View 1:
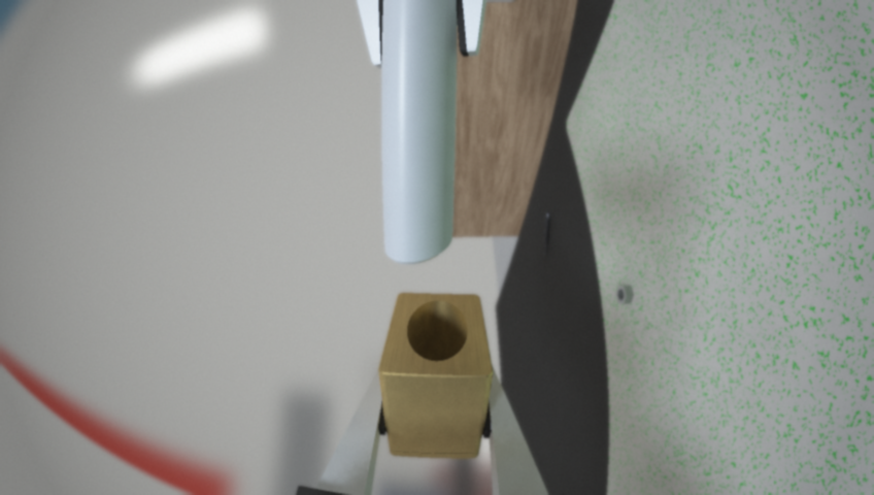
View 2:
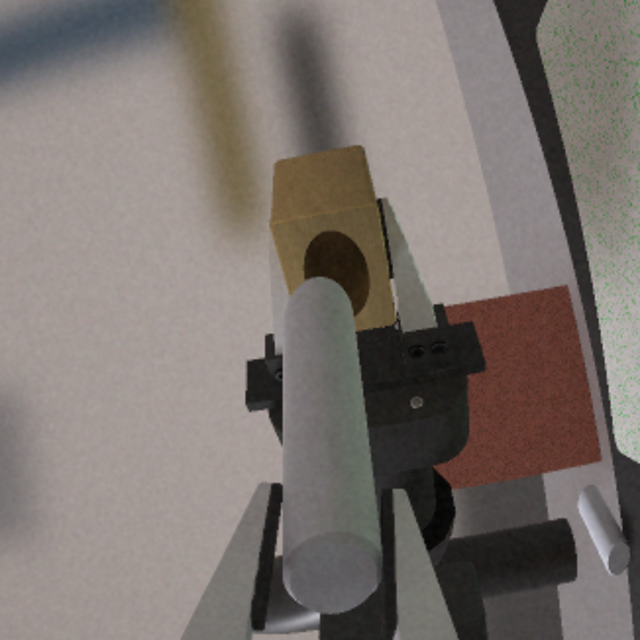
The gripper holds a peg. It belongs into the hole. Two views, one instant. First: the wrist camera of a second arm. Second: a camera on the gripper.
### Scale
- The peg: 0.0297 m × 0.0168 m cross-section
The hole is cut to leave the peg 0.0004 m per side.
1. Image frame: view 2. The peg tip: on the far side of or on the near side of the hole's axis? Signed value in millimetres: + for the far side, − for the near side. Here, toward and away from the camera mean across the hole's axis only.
-4
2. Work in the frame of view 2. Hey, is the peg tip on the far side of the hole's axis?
No
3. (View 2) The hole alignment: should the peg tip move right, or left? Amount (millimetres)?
Right, 6 mm
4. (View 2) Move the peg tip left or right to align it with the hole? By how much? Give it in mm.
Right, 6 mm
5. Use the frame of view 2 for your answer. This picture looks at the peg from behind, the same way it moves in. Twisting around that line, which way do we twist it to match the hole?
Counterclockwise.
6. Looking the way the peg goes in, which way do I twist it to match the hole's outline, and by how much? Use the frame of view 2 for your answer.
Counterclockwise, 12°
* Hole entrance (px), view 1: (437, 327)
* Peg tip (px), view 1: (420, 244)
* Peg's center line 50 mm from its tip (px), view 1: (421, 54)
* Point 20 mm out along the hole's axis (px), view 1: (438, 264)
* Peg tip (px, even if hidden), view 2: (318, 324)
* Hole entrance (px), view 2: (337, 277)
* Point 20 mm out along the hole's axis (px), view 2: (342, 324)
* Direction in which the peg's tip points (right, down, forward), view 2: [-0.05, -0.58, 0.81]
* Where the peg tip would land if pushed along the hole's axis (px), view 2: (315, 267)
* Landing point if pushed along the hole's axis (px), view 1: (420, 318)
